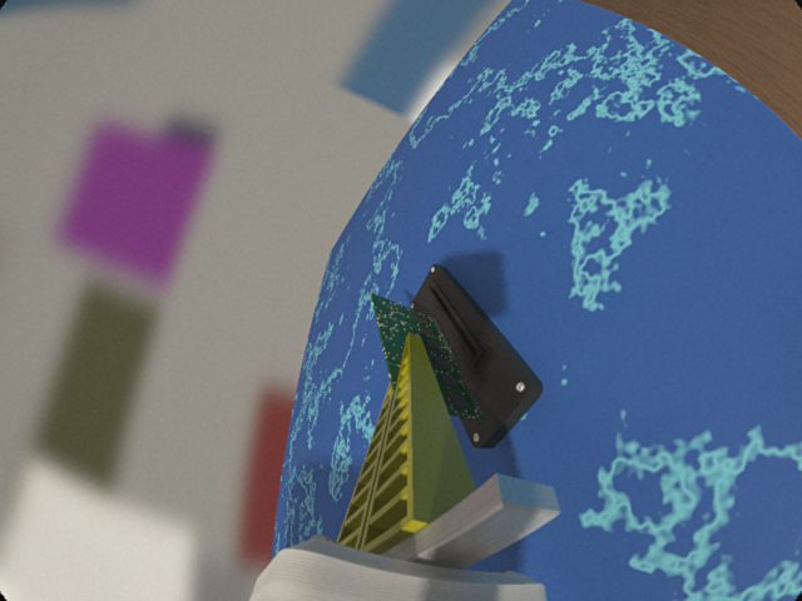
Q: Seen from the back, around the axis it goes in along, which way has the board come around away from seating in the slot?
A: Clockwise
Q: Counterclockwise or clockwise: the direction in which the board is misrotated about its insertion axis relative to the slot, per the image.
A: clockwise
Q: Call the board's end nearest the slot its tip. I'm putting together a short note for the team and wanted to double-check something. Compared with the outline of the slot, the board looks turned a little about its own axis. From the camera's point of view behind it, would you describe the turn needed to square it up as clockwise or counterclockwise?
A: Counterclockwise
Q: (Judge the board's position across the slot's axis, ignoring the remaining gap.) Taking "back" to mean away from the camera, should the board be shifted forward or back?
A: back
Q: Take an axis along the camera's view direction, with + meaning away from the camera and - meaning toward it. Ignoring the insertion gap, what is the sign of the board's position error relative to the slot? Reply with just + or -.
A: -
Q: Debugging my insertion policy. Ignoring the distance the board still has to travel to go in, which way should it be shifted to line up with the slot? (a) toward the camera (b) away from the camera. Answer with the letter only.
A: b
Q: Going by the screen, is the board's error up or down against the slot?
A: The error is down on the screen.
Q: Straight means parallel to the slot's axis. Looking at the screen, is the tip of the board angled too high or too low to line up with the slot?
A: Too low
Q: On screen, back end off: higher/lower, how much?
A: Higher, 3°
